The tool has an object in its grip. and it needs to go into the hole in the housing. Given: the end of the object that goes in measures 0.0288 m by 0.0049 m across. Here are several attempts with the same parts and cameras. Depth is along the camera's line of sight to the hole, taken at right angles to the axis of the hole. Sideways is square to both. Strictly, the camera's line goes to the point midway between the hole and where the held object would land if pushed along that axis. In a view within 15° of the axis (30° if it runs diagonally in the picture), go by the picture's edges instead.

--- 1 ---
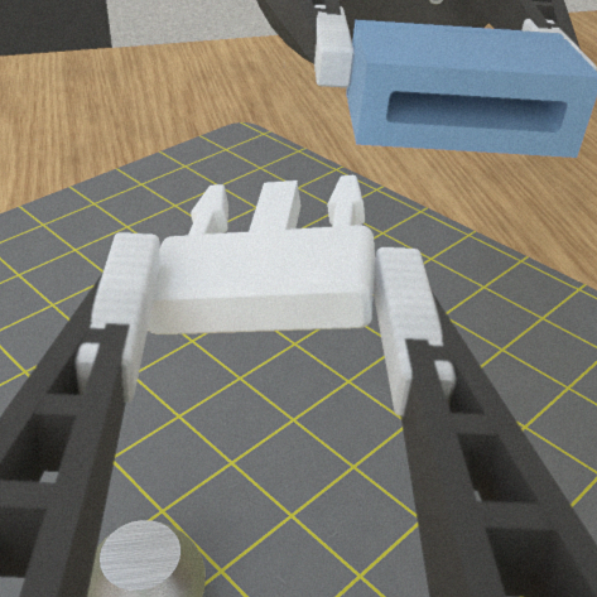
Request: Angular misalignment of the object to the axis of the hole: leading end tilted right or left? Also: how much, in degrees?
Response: 8° right

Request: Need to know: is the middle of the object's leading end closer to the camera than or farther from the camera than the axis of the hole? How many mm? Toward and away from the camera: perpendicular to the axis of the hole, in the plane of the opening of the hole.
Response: 4.0 mm farther
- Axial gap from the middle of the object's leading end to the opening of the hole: 1.9 mm

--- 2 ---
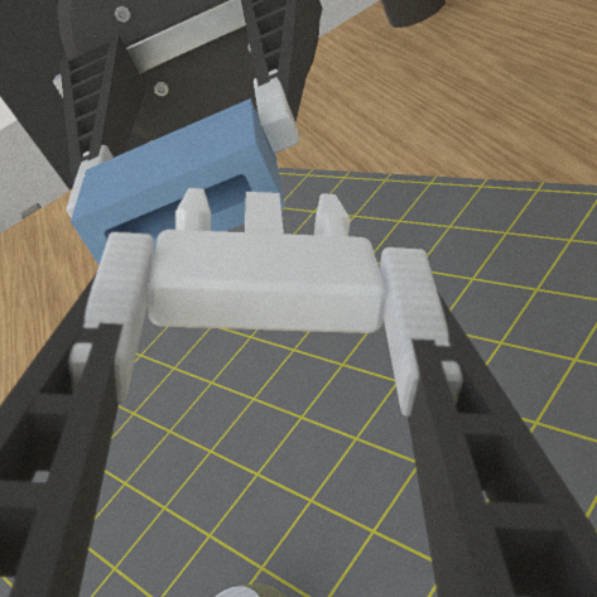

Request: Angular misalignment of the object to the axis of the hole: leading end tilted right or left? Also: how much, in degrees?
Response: 2° right

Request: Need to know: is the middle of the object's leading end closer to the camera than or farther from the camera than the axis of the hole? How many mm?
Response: 6.6 mm closer
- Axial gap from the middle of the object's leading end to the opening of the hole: 9.1 mm

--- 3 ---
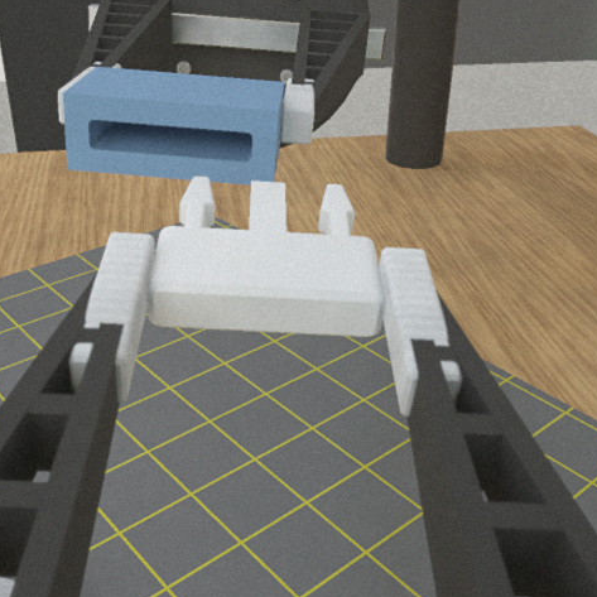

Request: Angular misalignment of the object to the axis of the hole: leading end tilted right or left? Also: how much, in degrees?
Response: 6° left
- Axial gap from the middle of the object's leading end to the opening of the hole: 7.0 mm

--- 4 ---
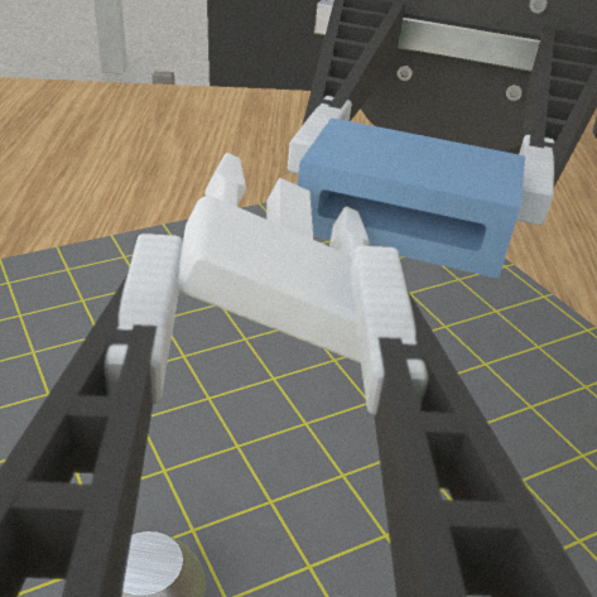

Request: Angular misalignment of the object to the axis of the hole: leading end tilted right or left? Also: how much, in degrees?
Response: 17° left
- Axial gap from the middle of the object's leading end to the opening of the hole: 4.1 mm

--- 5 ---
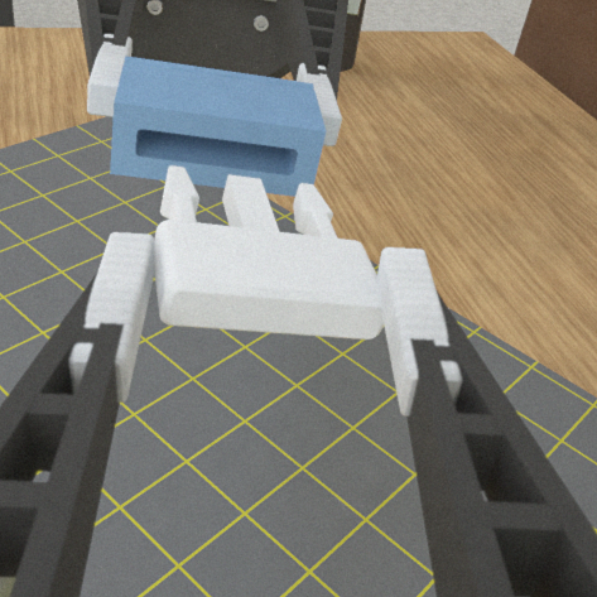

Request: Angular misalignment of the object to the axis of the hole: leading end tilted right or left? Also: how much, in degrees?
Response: 7° left

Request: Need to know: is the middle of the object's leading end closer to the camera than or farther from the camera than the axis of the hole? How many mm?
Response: 1.1 mm farther
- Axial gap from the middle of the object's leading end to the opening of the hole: 11.3 mm

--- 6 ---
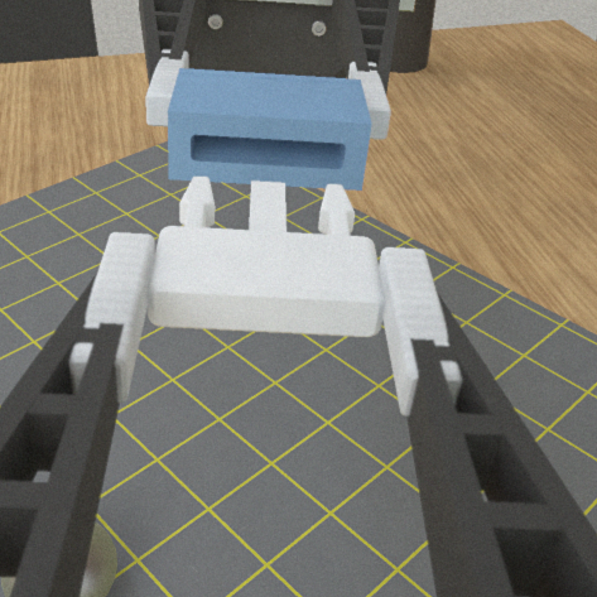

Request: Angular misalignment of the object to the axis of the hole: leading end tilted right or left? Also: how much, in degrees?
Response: 0°

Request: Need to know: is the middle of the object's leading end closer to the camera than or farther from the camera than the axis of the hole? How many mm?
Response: 0.0 mm
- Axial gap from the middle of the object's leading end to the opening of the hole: 16.3 mm

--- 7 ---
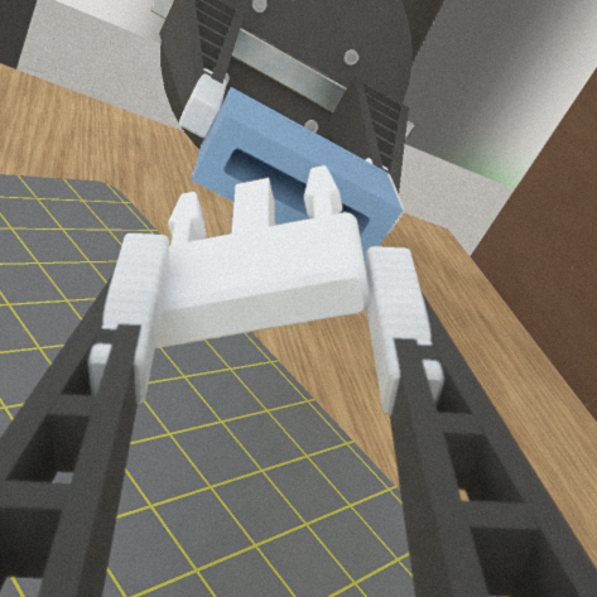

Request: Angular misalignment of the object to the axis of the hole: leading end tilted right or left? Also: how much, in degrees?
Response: 0°

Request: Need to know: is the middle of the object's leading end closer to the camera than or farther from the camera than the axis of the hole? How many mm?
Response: 4.6 mm closer
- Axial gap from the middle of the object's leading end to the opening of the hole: 10.8 mm

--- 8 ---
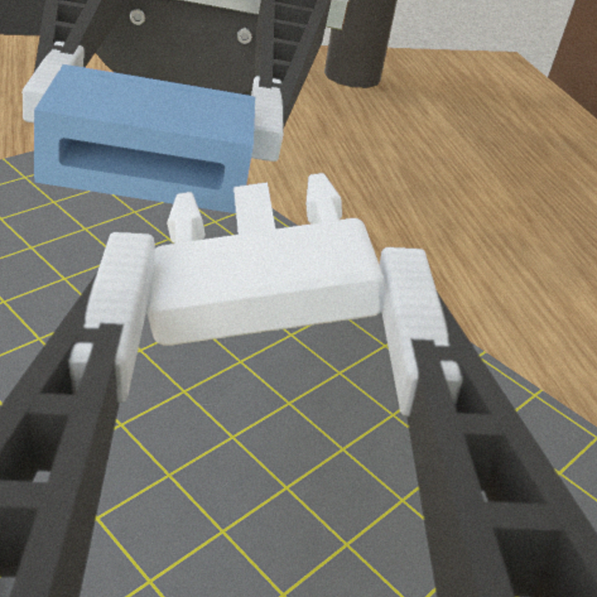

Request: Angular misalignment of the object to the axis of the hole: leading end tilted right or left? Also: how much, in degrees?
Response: 4° left
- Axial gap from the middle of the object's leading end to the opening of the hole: 6.4 mm
